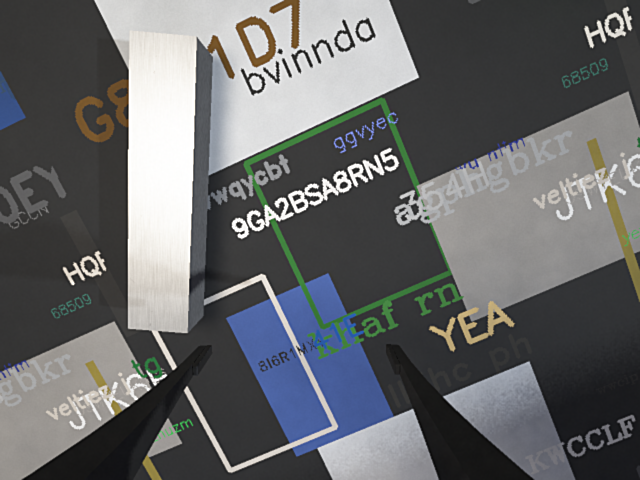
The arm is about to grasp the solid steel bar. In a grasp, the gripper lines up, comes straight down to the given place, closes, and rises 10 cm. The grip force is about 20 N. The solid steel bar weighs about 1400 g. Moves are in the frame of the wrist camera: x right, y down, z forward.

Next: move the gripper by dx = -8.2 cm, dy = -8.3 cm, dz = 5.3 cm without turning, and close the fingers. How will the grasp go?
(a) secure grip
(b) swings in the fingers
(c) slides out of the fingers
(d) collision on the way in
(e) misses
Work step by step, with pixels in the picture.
Open fingertips: (108, 190) and (240, 189)
Their height above the table: 1.0 cm
Way in: clear.
The fingers overlap it by 1.9 cm from their tips.
Width at the pads: 3.6 cm
Once gripped, the pads press on it about 5° from head-on.
Weight: about 1400 g
Center of mass: (170, 190), 0.0 cm horizontally from the middle of where it's gripped
The pads can hold that.
Answer: a

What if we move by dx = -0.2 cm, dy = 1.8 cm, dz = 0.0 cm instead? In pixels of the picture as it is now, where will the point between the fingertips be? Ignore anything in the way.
(295, 385)

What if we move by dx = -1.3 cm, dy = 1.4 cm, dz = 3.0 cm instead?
(280, 357)

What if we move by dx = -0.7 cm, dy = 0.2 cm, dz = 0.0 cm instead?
(283, 353)

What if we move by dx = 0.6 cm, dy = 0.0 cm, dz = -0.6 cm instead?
(311, 352)

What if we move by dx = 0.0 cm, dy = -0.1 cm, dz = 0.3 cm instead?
(298, 345)

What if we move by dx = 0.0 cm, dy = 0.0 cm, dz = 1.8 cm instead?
(301, 338)

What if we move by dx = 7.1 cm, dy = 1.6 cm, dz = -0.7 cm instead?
(454, 389)

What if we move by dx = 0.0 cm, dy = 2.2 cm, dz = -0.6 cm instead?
(298, 400)
